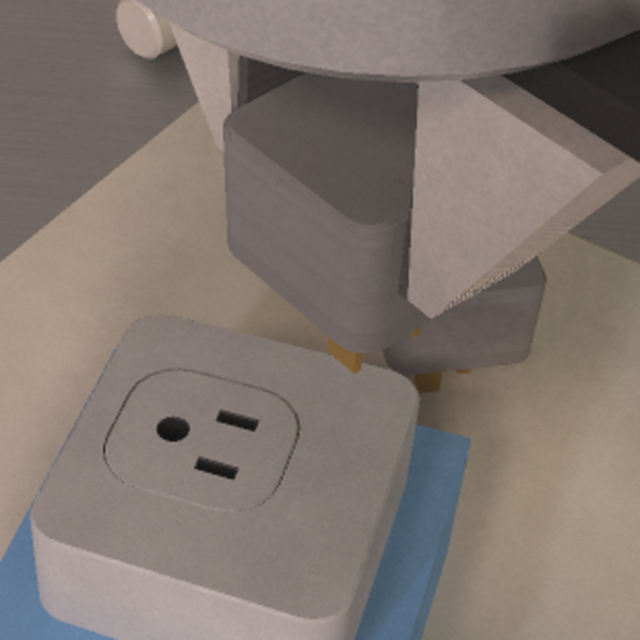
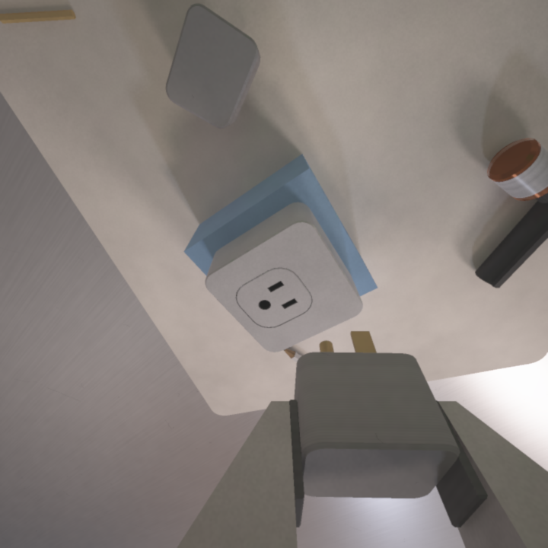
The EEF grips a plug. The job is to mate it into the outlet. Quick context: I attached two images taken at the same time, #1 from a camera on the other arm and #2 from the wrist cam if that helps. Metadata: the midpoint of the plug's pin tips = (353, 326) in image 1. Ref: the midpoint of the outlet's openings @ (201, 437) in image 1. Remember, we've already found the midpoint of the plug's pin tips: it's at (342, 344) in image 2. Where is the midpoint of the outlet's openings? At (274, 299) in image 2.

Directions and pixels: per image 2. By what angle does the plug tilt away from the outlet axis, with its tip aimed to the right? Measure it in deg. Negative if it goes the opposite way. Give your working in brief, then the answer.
Tip at (342, 344)
30 mm back along its center line: (361, 429)
If it were straight, that would be at (364, 426)
The difference has a component of 2.7 px to the left
At about 3.75 px/mm, that's 2.7 / 3.75 = 0.7 mm
Its rear end leans asin(0.7 / 30) = 1° that way, so its tip points to the right
=> 1

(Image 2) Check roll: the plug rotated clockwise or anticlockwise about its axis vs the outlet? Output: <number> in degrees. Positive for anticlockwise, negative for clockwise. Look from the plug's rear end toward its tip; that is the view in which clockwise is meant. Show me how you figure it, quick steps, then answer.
Across its tip, its midline runs from (319, 343) to (365, 344)
Matched to the outlet, that would run from (321, 352) to (363, 335)
So it's rolled about 34° clockwise
=> -34

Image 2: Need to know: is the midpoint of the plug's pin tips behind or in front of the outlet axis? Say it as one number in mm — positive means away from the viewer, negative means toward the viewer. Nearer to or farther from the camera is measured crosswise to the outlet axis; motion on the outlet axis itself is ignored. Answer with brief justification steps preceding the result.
Image 2: tip at (342, 344), outlet at (274, 299)
Image 1: tip at (353, 326), outlet at (201, 437)
Let g be the gap along the axis, d the offset away from image 2's camera, and s the offset to the right in image 2
s ≈ 25.9 mm
In image 2 it looks 15.8 mm out along the axis: 0.6 g + 0.79 d - 0.12 s = 15.8
In image 1 it looks 18.8 mm out along the axis: 0.65 g - 0.55 d - 0.53 s = 18.8
Solving: g = 42.8 mm, d = -8.6 mm
=> -8.6

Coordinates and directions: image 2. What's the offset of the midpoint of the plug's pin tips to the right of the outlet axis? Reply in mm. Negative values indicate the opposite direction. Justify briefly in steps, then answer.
Tip at (342, 344), outlet at (274, 299)
Gap along the axis ≈ 42.6 mm
Pushed straight in, it lands at (324, 279)
Its miss has a component of 52.3 px to the right
Scale that way ≈ 2.02 px/mm
Offset = 52.3 / 2.02 = 25.9 mm
=> 25.9

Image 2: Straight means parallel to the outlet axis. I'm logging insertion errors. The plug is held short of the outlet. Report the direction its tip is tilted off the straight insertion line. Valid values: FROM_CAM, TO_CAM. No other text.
TO_CAM

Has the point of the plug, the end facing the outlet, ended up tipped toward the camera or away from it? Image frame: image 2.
Toward the camera
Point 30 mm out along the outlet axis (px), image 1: (203, 328)
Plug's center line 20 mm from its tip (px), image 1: (357, 238)
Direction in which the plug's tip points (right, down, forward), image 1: [0.13, 0.69, 0.71]
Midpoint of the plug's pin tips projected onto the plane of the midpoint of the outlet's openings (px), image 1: (335, 487)

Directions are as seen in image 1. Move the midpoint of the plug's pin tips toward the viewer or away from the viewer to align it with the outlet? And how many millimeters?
9.8 mm away

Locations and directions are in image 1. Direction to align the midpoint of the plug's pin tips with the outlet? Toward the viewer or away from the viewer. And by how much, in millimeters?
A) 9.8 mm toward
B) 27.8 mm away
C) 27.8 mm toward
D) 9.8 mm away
D
